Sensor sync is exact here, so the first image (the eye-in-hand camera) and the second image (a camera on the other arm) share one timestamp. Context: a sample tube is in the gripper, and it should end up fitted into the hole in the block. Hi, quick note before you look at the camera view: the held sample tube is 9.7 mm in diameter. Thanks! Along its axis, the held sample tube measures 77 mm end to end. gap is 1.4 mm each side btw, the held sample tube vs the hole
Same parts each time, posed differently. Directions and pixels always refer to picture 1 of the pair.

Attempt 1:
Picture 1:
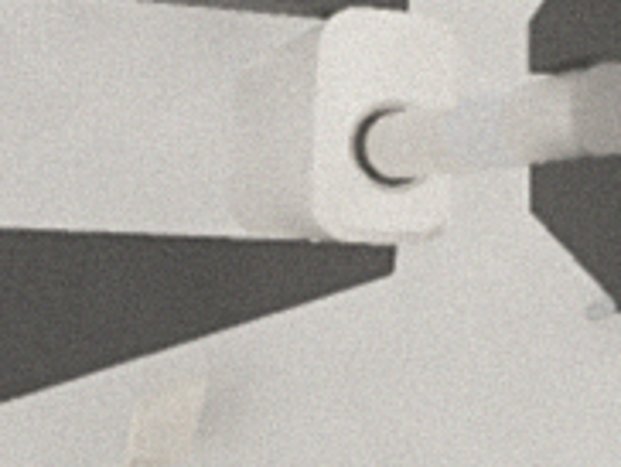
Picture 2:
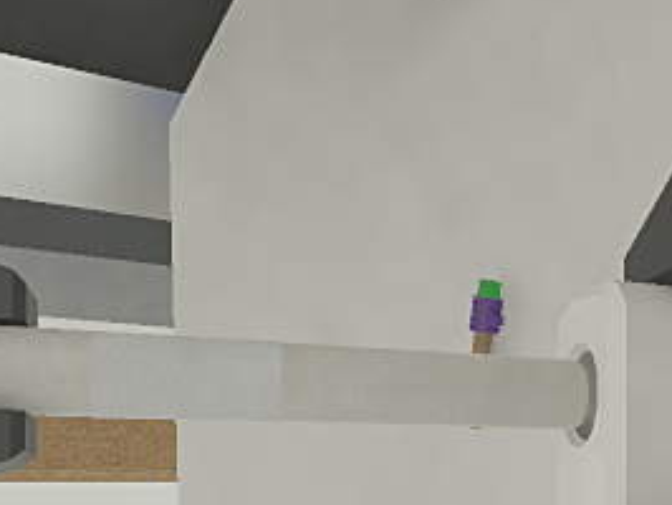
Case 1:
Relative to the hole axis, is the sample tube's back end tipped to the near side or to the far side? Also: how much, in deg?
0°

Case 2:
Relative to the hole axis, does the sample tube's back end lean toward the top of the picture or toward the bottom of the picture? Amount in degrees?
0°

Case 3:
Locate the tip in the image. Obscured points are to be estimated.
x=394, y=146

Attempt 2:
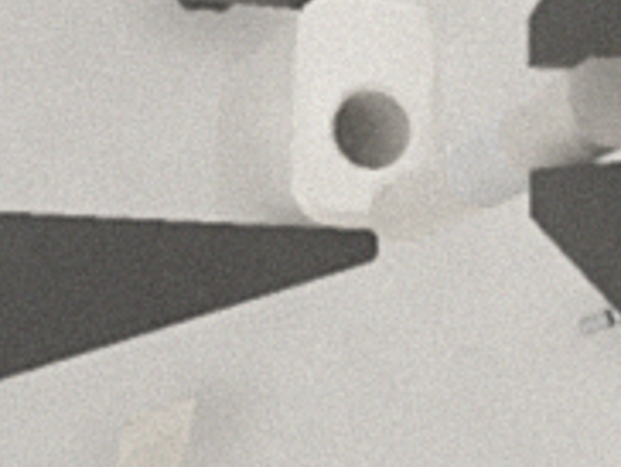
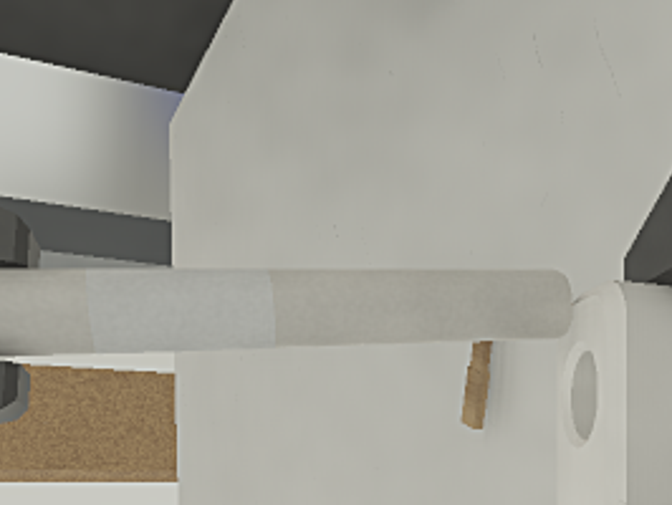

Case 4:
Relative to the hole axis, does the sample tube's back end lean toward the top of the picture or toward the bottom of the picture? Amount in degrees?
Up, 5°

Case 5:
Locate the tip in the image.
x=398, y=215

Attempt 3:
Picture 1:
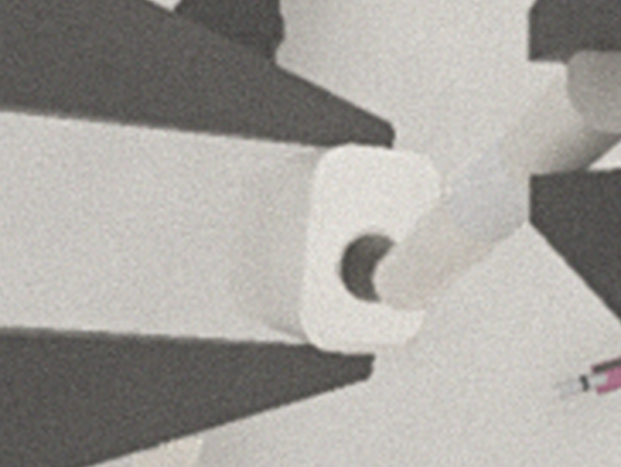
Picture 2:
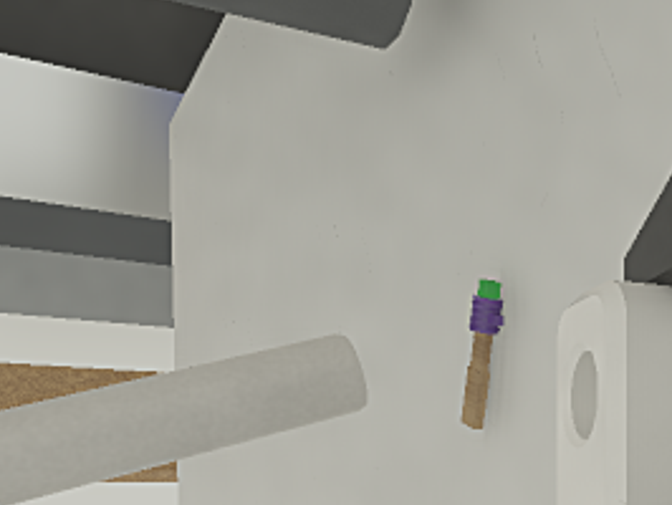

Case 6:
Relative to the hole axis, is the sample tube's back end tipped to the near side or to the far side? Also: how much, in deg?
Near side, 3°

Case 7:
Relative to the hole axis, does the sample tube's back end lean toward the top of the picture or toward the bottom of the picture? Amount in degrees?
Up, 17°

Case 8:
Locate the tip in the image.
x=403, y=283

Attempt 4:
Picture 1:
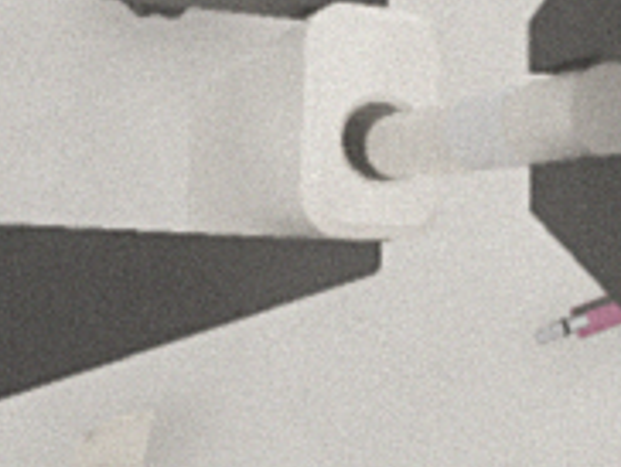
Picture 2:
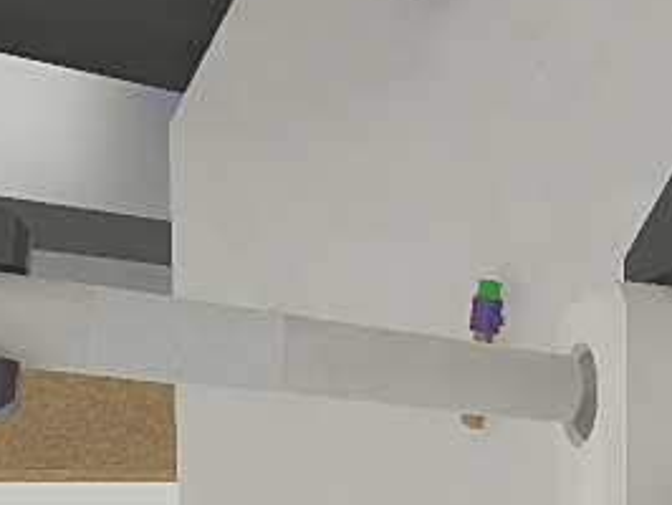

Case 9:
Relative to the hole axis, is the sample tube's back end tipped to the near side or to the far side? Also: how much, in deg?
Near side, 6°

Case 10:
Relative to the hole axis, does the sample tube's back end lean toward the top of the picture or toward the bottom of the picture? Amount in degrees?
Down, 2°

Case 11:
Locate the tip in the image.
x=394, y=146

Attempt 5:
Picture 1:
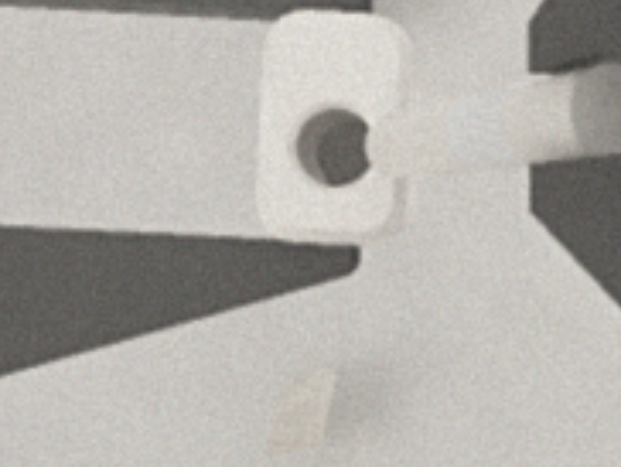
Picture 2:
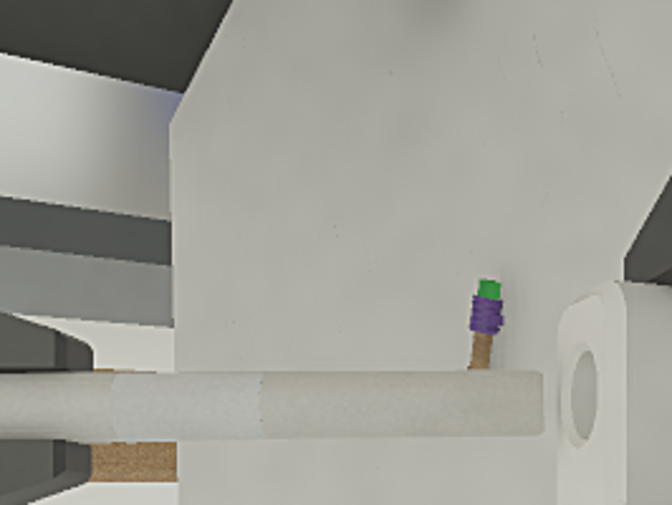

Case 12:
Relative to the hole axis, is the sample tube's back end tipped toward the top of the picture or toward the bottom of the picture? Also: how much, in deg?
0°

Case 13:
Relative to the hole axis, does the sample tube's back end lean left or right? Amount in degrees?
Right, 19°

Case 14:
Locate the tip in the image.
x=394, y=146

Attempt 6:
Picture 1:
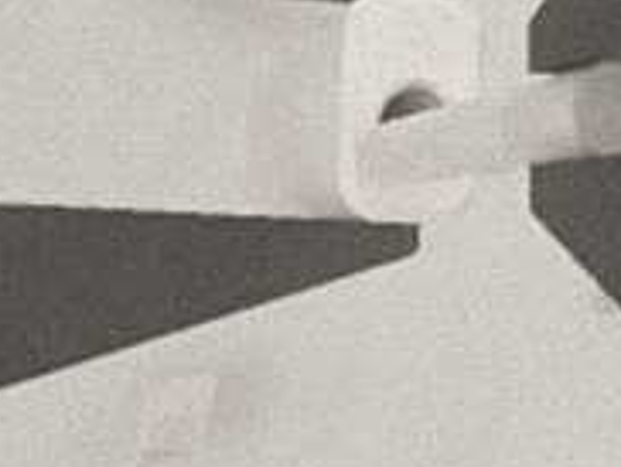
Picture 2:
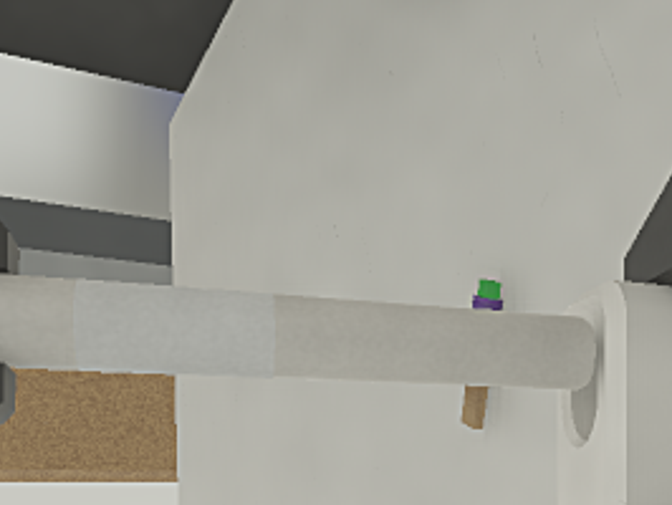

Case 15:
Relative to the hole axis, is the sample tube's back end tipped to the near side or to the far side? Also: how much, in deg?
0°

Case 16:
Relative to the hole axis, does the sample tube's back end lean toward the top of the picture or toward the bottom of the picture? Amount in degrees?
0°

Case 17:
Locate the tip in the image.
x=387, y=155
